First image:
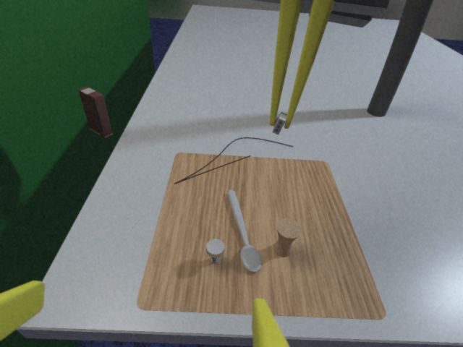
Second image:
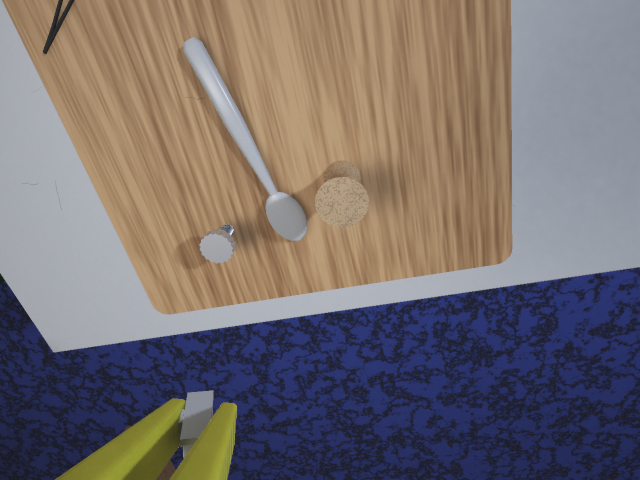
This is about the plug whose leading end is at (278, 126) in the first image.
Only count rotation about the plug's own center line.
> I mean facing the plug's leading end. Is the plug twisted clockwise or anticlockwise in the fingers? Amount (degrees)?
Clockwise, 14°
